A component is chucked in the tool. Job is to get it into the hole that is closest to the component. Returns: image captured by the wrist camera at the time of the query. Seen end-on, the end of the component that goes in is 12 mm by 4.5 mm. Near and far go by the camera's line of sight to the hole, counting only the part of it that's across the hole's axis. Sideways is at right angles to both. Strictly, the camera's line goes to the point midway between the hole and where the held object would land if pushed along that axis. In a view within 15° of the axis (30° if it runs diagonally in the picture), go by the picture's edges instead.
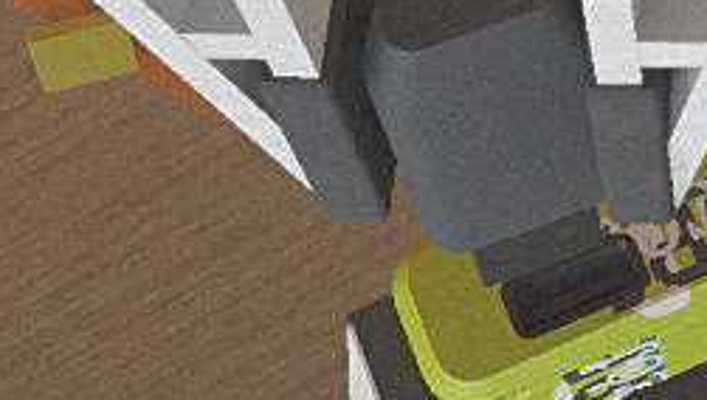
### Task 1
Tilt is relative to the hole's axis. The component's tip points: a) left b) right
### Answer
a
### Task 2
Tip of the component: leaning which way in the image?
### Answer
Left
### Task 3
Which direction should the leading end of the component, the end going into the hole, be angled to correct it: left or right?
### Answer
right
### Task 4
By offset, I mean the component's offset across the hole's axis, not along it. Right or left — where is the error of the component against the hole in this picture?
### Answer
Left
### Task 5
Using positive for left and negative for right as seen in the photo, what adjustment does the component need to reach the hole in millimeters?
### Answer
-2.0 mm
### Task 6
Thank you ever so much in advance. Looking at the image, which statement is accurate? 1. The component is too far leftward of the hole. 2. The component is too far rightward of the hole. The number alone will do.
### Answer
1
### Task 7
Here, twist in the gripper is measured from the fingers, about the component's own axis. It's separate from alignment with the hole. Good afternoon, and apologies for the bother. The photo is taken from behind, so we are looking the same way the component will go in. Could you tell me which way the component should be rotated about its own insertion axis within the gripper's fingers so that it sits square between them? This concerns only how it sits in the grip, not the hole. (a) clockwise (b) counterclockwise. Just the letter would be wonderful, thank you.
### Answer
a
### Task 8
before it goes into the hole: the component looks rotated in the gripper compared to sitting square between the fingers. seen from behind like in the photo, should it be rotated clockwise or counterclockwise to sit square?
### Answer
clockwise
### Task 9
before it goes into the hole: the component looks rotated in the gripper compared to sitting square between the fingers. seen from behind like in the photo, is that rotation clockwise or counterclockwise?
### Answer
counterclockwise
